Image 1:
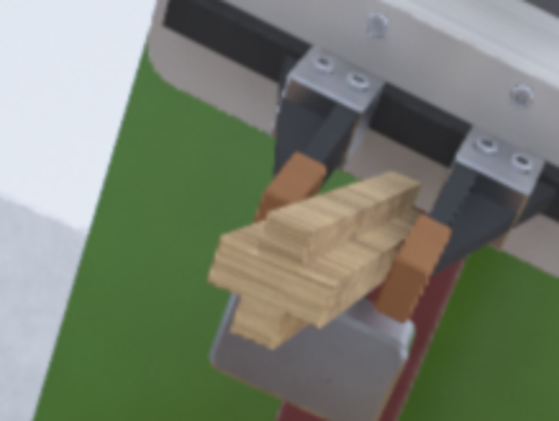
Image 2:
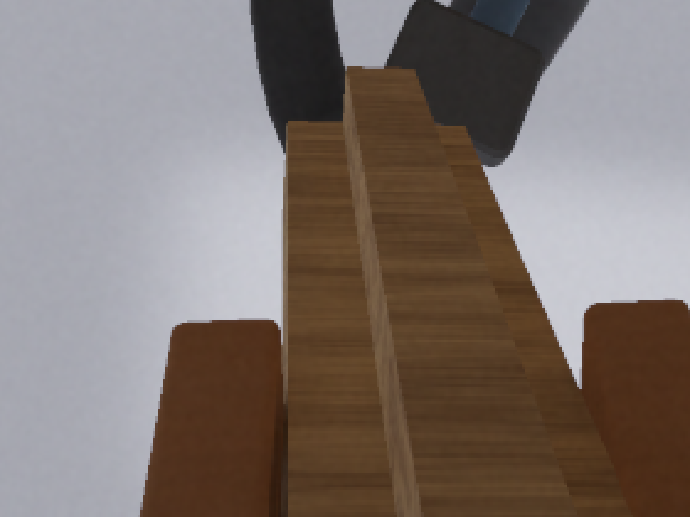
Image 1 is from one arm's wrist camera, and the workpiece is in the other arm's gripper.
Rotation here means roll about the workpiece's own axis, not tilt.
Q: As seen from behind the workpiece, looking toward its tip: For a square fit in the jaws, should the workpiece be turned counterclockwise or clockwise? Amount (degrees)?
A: counterclockwise, 5°
